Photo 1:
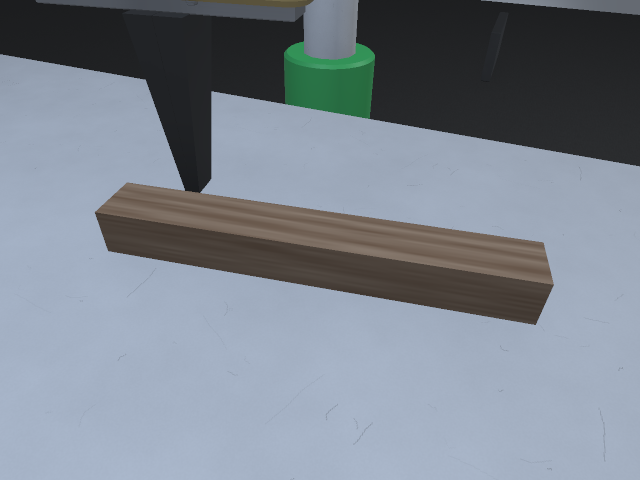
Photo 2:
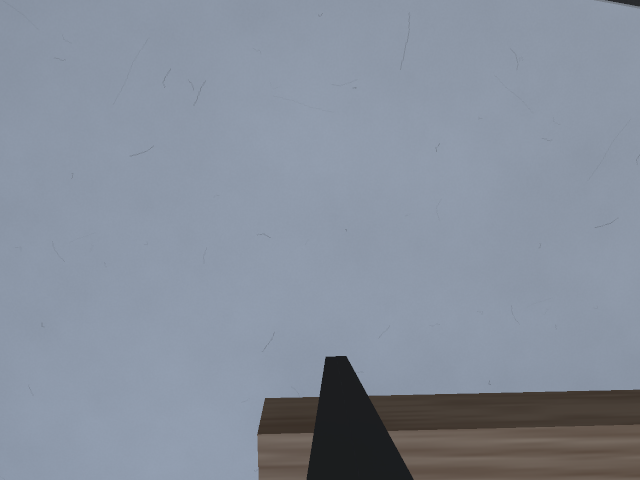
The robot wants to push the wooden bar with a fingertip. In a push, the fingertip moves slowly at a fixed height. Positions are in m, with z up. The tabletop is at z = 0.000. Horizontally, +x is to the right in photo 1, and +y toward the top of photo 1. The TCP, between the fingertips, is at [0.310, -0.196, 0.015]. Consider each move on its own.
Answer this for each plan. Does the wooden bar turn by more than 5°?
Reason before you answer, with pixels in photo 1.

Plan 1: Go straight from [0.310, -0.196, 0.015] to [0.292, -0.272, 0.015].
Center of mass: [312, 247]
Path: [199, 186] to [123, 277]
Looking along the push, its line passes 0.074 m right of the center of mass.
Pushing on the right turns it counterclockwise.
Answer: Yes.

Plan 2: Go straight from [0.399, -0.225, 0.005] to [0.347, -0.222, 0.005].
Center of mass: [312, 247]
Path: [358, 233] to [261, 228]
Looking along the push, its line passes 0.022 m right of the center of mass.
The fingertip meets that side 80° from head-on, so it slides along it, and the force ends up near the center of mass.
Answer: No.
